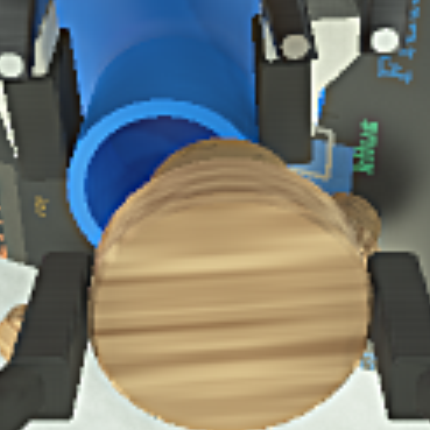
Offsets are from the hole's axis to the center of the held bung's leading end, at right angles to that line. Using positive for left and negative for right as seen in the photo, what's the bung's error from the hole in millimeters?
-10.0 mm
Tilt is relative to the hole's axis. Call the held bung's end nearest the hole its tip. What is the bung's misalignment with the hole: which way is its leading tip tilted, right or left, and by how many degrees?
Left, 2.1 degrees
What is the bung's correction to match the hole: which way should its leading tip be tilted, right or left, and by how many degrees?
Right, 2.1 degrees
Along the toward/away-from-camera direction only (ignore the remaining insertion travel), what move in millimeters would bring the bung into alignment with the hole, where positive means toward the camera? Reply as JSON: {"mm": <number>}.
{"mm": -2.3}
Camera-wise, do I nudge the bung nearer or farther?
farther
